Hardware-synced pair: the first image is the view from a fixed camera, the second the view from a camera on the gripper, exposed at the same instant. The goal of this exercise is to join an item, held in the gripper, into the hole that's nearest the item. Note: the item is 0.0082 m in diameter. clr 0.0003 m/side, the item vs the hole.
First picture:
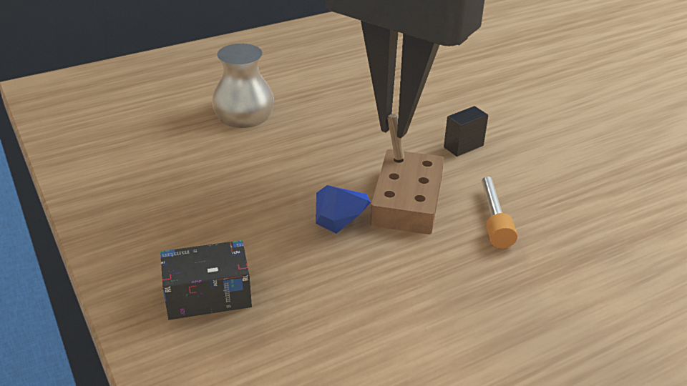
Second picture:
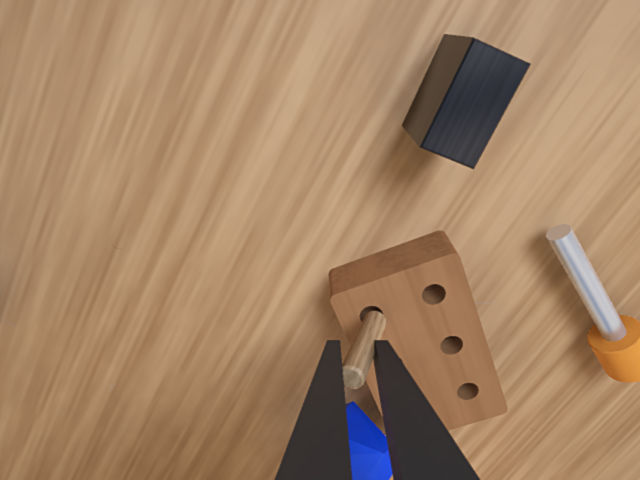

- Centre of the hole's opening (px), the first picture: (398, 159)
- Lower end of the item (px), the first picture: (399, 158)
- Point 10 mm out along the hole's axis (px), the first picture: (399, 150)
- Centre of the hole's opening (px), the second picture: (371, 315)
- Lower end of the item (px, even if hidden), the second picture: (375, 319)
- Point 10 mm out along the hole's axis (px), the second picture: (374, 331)
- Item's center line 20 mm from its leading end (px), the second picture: (364, 347)
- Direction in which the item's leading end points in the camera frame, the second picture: [0.29, -0.31, 0.90]
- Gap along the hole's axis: 2 mm
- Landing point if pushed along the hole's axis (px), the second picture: (374, 316)
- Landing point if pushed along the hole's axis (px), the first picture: (399, 160)

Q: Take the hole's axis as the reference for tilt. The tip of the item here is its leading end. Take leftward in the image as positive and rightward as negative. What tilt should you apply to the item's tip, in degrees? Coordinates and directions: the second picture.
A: 16°

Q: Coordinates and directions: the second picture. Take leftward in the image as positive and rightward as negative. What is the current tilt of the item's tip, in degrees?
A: -16°

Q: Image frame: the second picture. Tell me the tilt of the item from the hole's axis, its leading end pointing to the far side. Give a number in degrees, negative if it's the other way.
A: 9

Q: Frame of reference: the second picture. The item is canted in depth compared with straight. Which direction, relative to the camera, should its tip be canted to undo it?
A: Toward the camera

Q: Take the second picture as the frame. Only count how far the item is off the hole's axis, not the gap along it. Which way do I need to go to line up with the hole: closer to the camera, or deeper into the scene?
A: Closer to the camera.

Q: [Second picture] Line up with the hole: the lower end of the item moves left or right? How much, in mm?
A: 1 mm left
